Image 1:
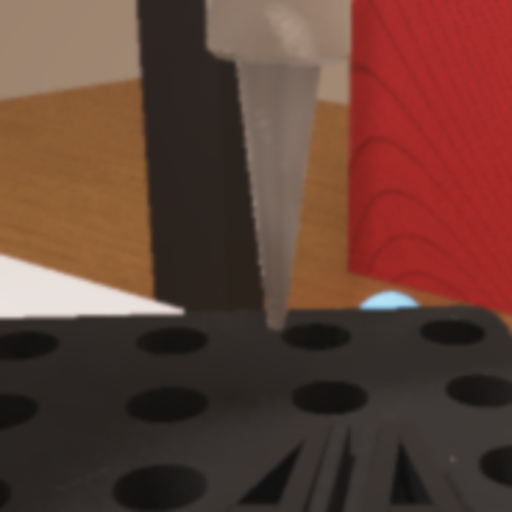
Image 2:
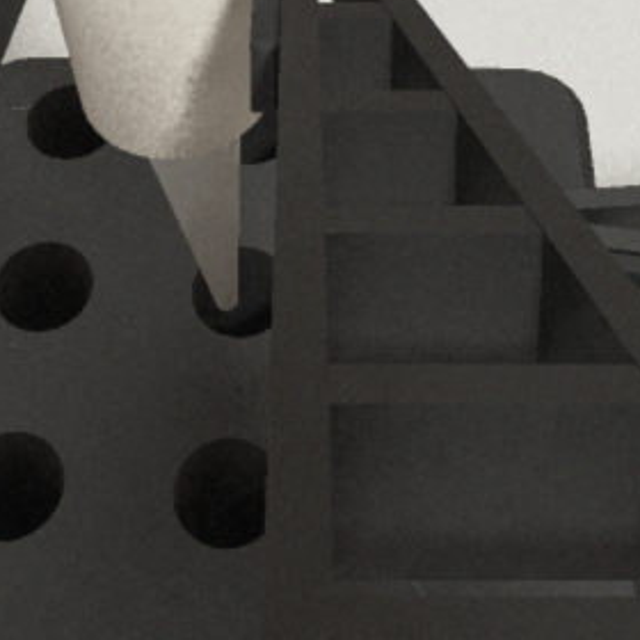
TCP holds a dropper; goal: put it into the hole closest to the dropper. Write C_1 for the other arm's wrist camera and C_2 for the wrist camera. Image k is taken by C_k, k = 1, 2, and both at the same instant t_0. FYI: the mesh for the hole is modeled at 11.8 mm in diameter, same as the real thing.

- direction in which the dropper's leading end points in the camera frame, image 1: [-0.06, 0.95, 0.30]
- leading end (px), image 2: (226, 301)
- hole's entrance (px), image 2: (241, 291)
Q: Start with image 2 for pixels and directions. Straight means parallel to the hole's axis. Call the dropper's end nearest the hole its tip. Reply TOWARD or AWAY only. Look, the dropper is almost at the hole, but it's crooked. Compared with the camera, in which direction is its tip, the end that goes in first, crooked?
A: TOWARD
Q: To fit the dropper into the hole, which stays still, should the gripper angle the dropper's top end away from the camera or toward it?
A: Angle the top end 2.1 degrees toward the camera.
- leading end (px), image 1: (276, 327)
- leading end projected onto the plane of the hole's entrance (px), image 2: (230, 352)
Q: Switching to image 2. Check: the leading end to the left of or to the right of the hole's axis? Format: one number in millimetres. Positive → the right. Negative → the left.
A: -1.7
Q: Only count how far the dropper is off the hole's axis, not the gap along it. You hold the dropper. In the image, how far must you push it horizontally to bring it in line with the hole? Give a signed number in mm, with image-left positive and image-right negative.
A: -1.7 mm
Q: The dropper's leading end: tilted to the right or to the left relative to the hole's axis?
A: right
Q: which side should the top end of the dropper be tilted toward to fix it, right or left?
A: right
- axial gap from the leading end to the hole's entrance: 11.3 mm
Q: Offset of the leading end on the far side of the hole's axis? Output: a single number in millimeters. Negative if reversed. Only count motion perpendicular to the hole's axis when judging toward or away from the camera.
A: -7.6
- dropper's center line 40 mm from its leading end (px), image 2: (177, 66)
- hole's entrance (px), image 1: (329, 397)
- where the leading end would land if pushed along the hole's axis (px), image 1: (277, 397)
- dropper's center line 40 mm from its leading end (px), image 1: (279, 41)
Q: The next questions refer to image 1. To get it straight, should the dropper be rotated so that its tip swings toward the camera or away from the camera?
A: Away from the camera
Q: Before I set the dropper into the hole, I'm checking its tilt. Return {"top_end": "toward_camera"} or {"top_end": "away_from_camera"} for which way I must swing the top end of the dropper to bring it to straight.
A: {"top_end": "toward_camera"}
